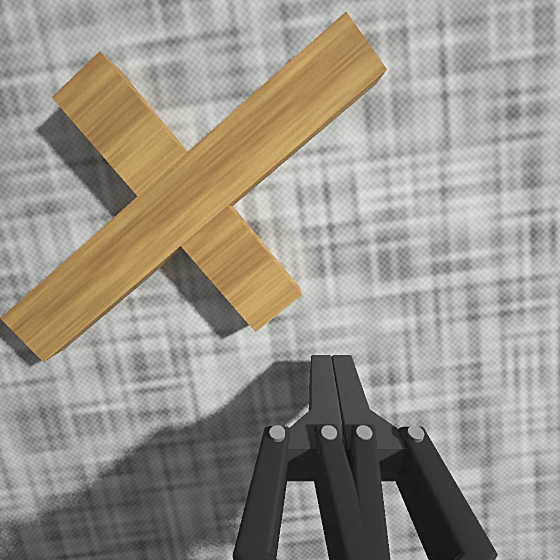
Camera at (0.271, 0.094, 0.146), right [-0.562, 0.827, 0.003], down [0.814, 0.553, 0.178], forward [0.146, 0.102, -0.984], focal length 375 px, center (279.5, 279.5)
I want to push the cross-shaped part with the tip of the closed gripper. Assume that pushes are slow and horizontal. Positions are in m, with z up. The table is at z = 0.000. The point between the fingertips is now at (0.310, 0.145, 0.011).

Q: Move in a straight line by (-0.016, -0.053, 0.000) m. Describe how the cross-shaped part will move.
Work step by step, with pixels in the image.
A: The push goes from (329, 371) to (237, 260).
In the image, it goes mostly up.
The center of mass is at (187, 201).
The push's line passes through the center of mass.
Pushing up, through the center of mass, slides it with almost no turn.
Answer: It slides along with almost no turn.

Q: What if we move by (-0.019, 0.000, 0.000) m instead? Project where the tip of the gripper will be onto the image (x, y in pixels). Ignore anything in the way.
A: (359, 331)
